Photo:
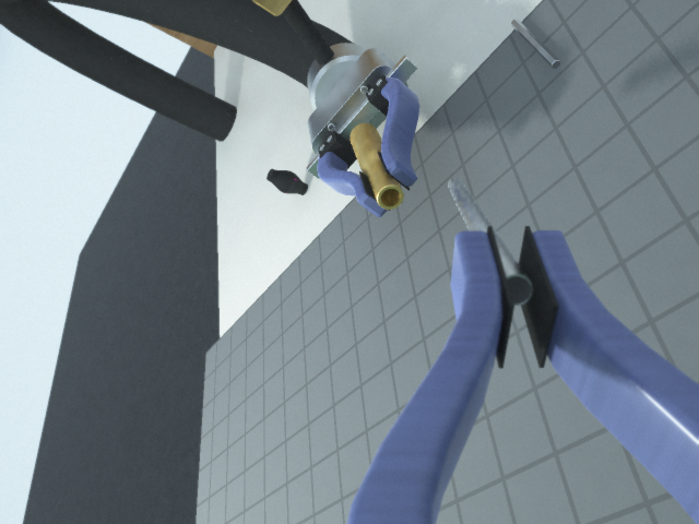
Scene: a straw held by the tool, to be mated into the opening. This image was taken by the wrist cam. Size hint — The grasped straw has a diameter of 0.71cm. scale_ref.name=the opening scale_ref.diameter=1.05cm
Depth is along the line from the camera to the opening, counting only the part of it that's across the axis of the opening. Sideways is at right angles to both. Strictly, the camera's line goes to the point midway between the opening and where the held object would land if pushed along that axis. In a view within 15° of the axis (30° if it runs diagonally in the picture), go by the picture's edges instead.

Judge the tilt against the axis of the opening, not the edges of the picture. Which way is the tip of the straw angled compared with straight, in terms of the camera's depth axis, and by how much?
Away from the camera, 22°
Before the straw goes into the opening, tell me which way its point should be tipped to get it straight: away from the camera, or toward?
Toward
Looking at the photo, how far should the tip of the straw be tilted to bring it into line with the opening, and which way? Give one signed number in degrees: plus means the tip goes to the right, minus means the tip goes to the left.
-3°
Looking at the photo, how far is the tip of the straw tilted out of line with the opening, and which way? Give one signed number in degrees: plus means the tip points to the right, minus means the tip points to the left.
3°
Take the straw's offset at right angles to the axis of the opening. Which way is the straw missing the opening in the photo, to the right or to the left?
It's missing it to the right.
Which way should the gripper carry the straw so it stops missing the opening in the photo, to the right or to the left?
It should carry it to the left.
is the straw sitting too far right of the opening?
yes
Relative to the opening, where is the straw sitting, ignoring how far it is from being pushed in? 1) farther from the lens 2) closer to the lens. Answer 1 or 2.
2
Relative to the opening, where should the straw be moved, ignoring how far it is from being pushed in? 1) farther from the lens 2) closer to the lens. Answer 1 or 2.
1
